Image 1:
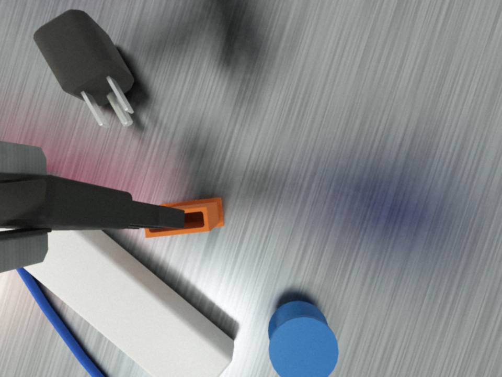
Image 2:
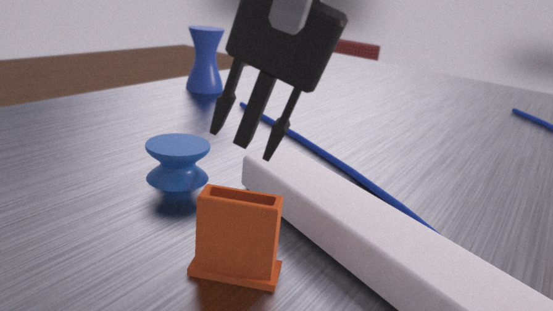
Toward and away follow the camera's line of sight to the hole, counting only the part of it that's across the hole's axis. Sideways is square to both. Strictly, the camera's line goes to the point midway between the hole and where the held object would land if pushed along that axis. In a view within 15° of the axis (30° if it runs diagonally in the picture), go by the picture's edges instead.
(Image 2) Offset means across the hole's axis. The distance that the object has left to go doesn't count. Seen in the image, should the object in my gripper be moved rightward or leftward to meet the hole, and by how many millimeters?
Rightward, 0.9 mm
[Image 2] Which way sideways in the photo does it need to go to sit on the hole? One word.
right
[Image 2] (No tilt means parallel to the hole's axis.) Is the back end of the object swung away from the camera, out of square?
No
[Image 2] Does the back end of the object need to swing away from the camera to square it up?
Yes
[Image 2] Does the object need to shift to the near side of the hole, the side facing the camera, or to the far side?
far
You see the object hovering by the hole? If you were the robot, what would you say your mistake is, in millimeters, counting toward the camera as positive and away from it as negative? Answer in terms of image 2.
+3.1 mm
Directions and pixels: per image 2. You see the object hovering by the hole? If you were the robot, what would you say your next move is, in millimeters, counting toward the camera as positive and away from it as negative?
-3.1 mm
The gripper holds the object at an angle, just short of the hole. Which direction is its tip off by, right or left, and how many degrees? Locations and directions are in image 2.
Left, 14 degrees
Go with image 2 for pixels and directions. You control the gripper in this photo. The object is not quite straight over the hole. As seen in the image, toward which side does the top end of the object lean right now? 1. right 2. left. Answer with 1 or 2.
1
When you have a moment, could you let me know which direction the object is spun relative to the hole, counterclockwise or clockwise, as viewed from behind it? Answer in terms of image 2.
Clockwise
